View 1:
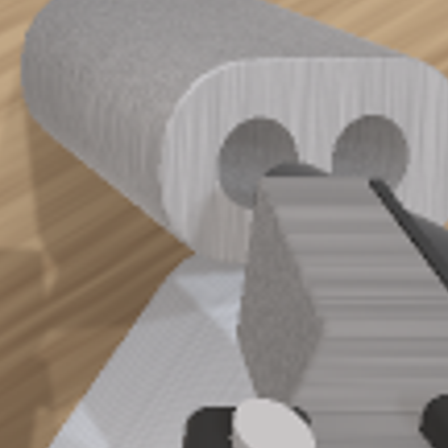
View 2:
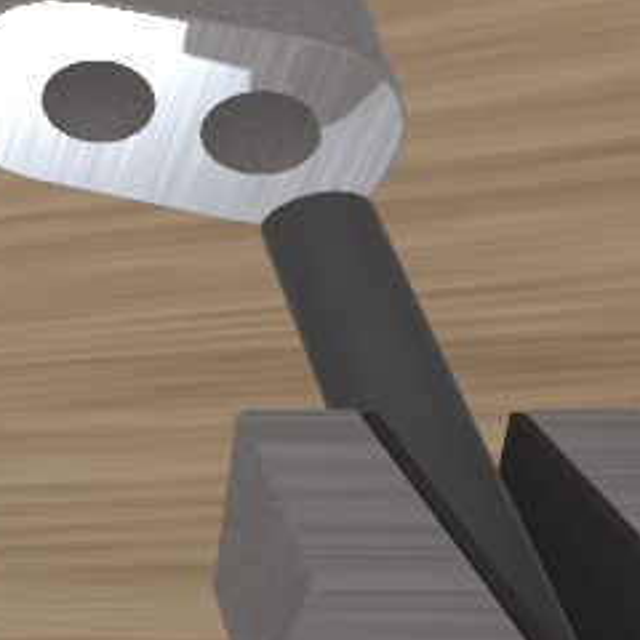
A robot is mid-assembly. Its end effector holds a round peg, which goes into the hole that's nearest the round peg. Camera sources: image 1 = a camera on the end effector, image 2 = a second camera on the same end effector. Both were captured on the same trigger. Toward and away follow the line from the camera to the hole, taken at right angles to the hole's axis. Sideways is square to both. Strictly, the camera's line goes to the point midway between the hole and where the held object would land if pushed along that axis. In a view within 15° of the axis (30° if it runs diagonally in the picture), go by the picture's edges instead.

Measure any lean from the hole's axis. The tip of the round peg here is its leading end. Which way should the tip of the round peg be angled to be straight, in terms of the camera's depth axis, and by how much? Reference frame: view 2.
Away from the camera, 15°
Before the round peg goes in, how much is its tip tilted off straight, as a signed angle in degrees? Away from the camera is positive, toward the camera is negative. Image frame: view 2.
-15°
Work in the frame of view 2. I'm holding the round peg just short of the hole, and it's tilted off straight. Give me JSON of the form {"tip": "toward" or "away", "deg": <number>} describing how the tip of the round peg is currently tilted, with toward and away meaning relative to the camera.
{"tip": "toward", "deg": 15}
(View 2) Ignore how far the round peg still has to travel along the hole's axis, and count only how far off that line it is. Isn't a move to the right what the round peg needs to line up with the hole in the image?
No
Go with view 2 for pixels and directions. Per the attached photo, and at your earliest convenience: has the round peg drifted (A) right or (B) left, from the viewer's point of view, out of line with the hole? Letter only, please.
A
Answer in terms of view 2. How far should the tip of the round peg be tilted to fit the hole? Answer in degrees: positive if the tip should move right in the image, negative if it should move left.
+8°
